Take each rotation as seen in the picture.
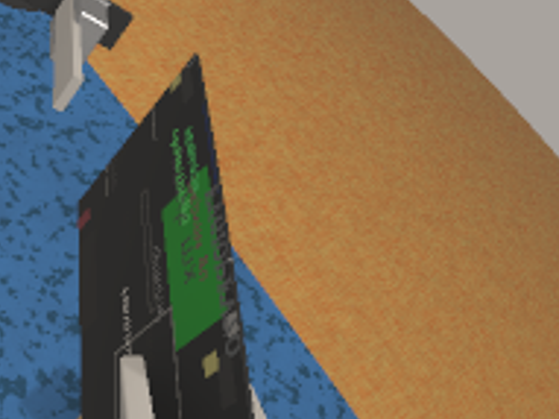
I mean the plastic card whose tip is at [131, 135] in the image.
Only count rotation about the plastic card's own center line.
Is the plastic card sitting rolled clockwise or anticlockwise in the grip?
Clockwise
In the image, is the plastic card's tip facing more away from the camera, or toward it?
Away
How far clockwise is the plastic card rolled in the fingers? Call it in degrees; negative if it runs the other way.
27
